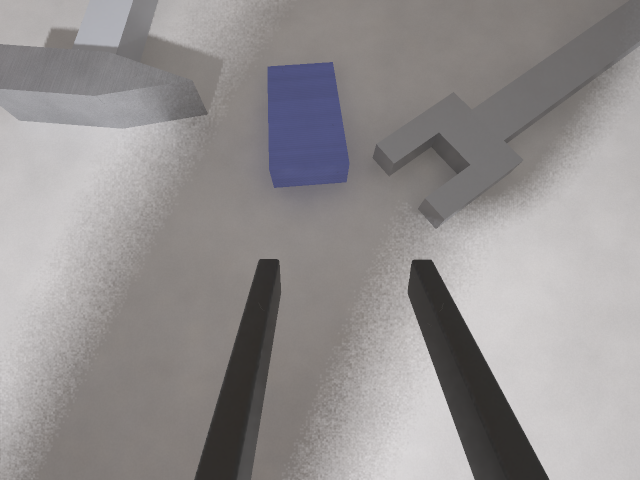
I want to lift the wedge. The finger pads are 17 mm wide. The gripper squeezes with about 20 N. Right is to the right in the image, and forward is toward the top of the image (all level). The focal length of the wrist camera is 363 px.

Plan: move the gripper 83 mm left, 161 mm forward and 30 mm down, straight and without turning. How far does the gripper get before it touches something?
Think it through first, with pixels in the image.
Path of the gripper's tip: (344, 275) to (199, 26)
Height above the table: 43 mm to 13 mm
After 117 mm, a finger hits the hammer at (176, 82).
Answer: About 117 mm

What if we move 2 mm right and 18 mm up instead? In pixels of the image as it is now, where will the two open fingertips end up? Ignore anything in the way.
(280, 264) and (425, 264)

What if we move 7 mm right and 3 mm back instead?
(298, 282) and (427, 283)

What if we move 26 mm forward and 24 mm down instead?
(287, 232) and (392, 232)
